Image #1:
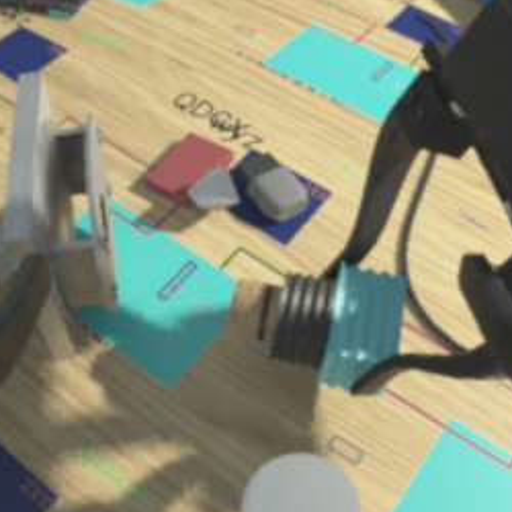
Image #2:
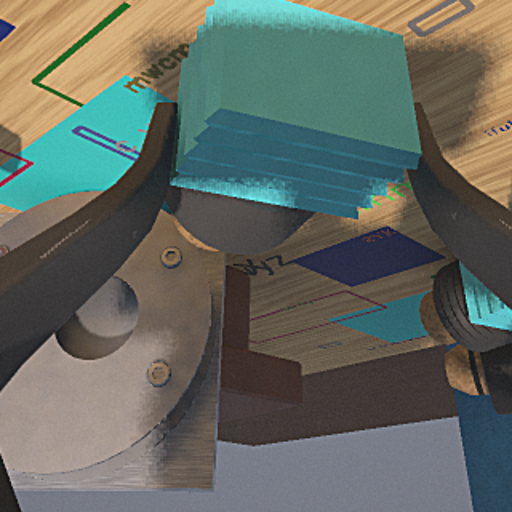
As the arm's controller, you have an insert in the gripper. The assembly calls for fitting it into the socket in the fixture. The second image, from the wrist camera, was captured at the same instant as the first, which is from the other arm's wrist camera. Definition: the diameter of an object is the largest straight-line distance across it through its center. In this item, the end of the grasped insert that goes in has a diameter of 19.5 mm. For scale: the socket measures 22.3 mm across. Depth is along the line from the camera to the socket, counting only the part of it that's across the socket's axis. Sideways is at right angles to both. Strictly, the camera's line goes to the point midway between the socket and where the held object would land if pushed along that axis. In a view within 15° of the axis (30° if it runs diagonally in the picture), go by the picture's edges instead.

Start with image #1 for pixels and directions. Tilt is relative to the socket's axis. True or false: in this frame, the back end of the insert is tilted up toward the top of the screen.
False

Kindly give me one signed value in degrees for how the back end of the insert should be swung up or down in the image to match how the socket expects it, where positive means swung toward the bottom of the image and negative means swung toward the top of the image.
-18°

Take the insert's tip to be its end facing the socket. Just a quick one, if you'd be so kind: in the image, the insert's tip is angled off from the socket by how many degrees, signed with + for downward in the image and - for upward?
-18°

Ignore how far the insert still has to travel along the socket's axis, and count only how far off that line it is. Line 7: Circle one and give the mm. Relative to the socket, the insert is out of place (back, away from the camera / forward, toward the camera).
Forward, toward the camera, 10 mm

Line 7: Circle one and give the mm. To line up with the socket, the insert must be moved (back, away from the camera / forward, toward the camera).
Back, away from the camera, 10 mm

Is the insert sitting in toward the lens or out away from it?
in

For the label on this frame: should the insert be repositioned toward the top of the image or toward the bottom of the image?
Top

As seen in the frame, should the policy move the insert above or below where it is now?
Above

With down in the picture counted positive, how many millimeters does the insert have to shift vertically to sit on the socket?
-33 mm

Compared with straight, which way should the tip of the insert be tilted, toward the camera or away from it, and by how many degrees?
Toward the camera, 14°
